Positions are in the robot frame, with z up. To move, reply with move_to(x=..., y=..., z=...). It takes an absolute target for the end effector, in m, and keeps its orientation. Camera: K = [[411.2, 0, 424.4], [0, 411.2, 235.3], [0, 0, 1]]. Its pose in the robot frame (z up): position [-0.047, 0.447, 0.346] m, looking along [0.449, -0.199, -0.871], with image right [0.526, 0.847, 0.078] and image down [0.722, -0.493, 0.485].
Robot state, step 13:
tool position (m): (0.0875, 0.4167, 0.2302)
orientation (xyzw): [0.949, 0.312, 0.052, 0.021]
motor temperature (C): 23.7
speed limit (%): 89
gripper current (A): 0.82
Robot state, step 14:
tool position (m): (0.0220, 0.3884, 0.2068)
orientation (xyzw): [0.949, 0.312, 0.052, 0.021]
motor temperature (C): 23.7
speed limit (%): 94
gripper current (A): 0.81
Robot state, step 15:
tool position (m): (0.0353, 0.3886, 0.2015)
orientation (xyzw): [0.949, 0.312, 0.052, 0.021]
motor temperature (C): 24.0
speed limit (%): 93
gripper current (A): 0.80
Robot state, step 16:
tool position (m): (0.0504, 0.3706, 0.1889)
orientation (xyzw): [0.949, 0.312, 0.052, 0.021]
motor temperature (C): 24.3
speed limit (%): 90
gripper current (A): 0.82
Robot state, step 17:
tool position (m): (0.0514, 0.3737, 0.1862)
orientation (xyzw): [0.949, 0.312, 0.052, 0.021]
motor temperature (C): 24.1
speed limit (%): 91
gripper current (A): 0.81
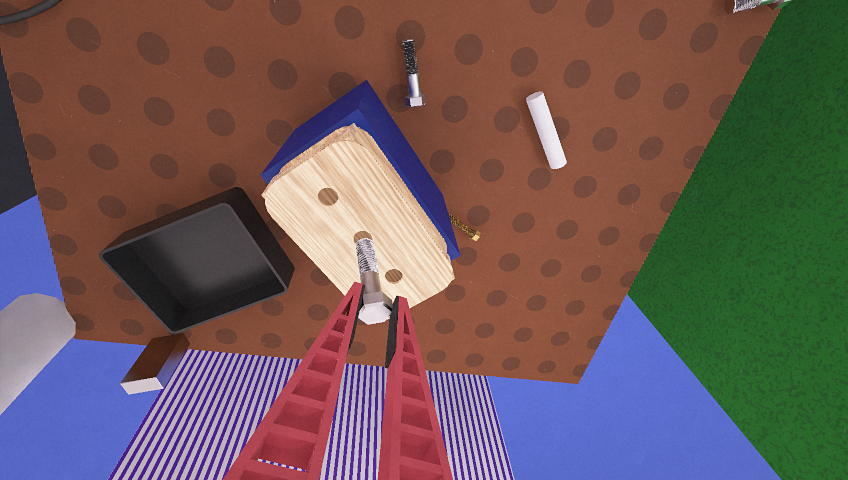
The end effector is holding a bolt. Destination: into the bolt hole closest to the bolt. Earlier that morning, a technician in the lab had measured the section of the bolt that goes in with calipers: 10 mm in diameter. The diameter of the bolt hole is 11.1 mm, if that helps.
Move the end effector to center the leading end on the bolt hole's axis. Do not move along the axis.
move_to(x=0.0536, y=0.3701, z=0.1862)

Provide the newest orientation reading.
[0.949, 0.312, 0.052, 0.021]

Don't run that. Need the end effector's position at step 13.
(0.0875, 0.4167, 0.2302)

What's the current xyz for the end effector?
(0.0514, 0.3737, 0.1862)

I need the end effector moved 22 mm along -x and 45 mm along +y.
move_to(x=0.0294, y=0.4187, z=0.1862)
